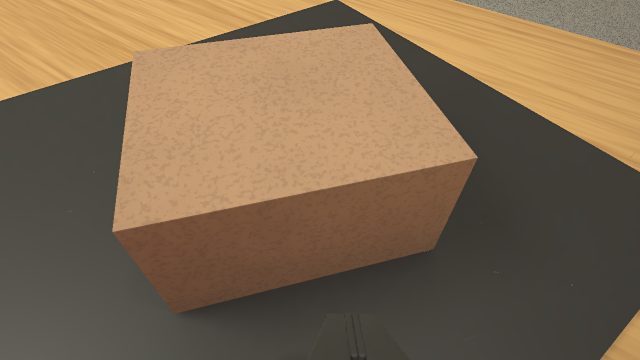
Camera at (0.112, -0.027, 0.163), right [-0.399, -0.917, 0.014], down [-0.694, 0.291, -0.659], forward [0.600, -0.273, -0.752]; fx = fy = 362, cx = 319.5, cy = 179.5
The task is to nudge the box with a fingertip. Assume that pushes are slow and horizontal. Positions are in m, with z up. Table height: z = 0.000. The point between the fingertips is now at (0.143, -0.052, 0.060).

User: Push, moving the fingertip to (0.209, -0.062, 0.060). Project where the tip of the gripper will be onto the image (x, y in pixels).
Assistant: (300, 157)

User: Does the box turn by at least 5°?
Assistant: No

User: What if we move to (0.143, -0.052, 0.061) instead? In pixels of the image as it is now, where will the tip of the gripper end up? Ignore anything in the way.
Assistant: (351, 317)
